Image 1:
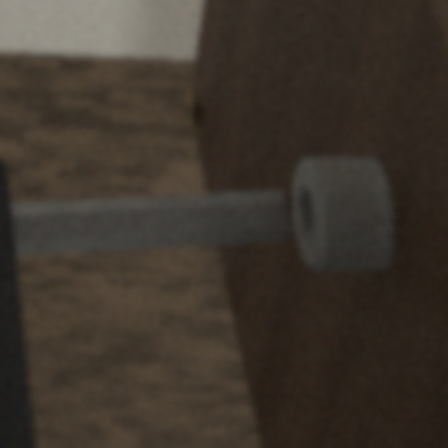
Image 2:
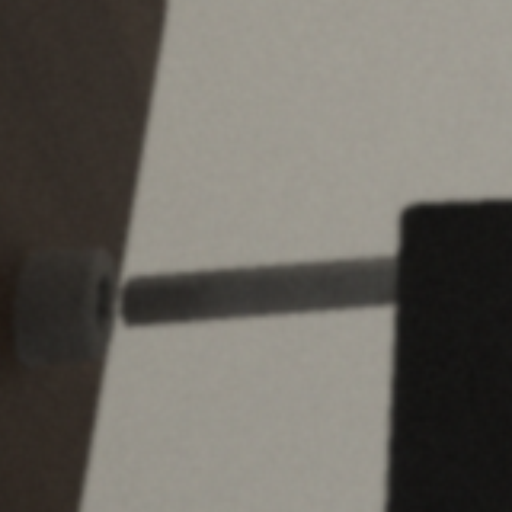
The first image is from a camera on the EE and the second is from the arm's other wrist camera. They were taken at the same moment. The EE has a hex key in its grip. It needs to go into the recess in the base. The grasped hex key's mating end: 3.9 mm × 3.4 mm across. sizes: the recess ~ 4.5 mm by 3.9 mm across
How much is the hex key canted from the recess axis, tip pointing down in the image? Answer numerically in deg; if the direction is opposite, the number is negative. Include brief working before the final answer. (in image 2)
Tip at (125, 302)
20 mm back along its center line: (372, 281)
If it were straight, that would be at (373, 283)
The difference has a component of 1.2 px up in the image
At about 12.91 px/mm, that's 1.2 / 12.91 = 0.1 mm
Its tail end leans asin(0.1 / 20) = 0° that way
So: 0

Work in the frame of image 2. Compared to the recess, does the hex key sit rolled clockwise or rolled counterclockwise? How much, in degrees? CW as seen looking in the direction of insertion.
clockwise, 4 degrees

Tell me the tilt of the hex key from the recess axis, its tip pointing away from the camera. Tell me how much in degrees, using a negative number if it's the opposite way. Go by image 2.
2
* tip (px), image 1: (286, 215)
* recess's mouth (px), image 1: (305, 214)
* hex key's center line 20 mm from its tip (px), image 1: (38, 228)
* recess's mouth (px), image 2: (104, 302)
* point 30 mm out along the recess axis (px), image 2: (475, 274)
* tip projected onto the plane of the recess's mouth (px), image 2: (104, 303)
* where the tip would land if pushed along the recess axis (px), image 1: (306, 214)
